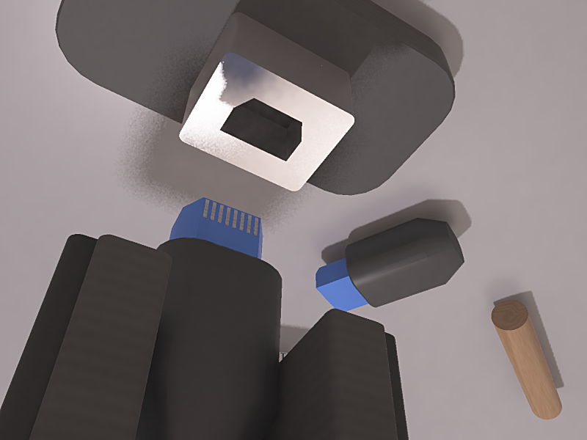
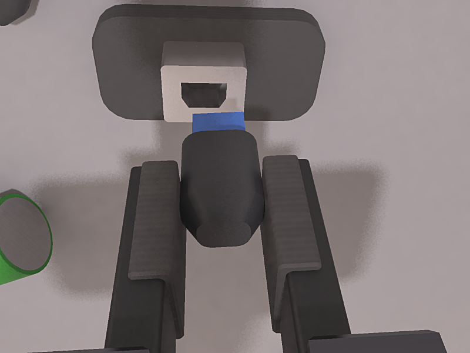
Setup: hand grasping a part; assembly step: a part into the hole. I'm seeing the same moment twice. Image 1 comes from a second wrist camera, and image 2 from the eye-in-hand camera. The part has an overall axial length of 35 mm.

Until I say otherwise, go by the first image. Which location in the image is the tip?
x=221, y=224

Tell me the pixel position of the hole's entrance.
x=265, y=128

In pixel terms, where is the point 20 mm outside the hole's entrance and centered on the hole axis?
x=259, y=211

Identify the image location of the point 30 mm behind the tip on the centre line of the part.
x=194, y=419

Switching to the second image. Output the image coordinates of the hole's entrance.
x=203, y=95

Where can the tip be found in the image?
x=218, y=125

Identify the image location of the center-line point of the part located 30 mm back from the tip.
x=222, y=214

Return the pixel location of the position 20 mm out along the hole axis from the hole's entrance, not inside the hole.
x=204, y=140

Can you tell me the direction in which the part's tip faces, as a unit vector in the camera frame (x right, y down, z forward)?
[-0.06, -0.70, 0.72]

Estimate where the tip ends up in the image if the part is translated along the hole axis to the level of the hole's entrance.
x=216, y=80

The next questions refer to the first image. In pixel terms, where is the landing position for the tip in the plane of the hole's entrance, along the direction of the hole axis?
x=233, y=140

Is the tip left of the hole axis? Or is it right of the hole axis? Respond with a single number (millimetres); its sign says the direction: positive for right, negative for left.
-5.2

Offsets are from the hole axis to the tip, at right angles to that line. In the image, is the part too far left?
Yes

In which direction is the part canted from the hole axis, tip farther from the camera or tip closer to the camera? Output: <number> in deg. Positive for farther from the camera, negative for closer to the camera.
-0.5

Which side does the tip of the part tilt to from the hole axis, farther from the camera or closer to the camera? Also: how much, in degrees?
closer, 0.5°

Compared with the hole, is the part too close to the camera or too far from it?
Too far

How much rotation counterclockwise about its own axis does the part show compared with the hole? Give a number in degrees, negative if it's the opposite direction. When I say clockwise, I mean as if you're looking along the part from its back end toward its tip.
3.7
